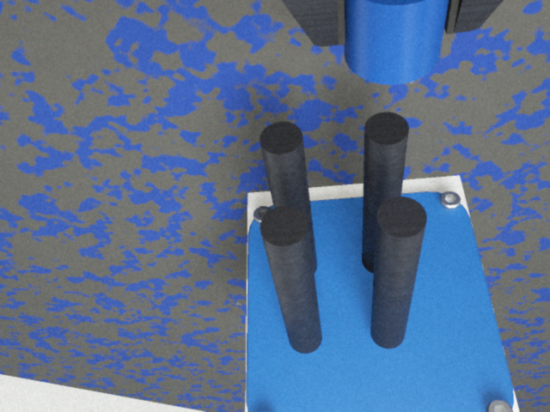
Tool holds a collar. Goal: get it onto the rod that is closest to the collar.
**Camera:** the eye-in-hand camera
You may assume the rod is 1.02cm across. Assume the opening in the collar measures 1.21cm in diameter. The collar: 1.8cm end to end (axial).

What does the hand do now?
It's lined up and straight, so guide it straight on.
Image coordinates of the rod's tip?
[386, 128]
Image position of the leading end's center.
[391, 52]
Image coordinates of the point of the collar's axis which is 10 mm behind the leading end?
[394, 10]
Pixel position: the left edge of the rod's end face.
[364, 127]
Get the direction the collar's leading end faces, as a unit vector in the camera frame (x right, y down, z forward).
[0.11, 0.56, 0.82]
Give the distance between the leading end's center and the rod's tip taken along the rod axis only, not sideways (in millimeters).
22.4 mm
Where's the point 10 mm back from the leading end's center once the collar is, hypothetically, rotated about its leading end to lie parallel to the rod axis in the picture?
[394, 10]
